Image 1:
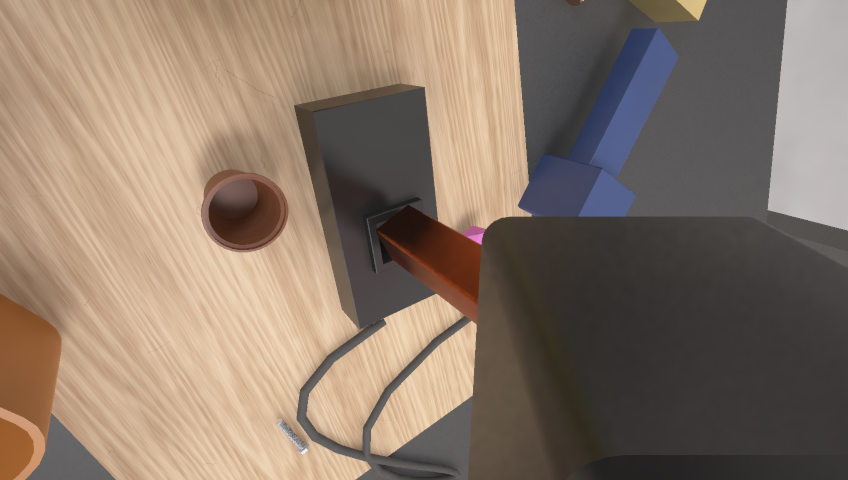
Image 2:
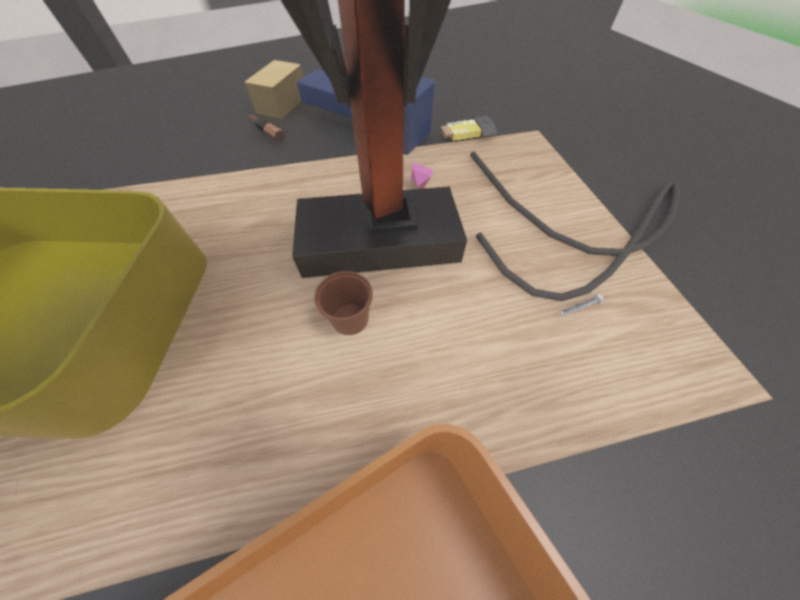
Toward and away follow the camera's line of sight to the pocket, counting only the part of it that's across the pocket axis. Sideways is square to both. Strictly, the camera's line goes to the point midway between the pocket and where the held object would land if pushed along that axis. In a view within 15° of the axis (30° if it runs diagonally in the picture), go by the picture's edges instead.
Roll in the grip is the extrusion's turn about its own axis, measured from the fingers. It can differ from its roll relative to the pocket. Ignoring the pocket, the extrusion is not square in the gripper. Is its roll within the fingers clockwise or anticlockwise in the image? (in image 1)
Anticlockwise
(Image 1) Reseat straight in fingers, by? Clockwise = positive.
+27°
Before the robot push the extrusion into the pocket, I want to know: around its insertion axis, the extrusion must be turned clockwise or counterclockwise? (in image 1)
Clockwise
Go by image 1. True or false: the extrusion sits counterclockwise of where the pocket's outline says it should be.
True.
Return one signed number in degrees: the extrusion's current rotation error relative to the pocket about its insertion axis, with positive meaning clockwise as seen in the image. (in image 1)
-20
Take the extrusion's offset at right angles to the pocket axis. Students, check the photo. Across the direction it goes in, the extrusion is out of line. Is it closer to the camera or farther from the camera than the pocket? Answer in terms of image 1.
Closer
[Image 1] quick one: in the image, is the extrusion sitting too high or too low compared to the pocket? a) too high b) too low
a
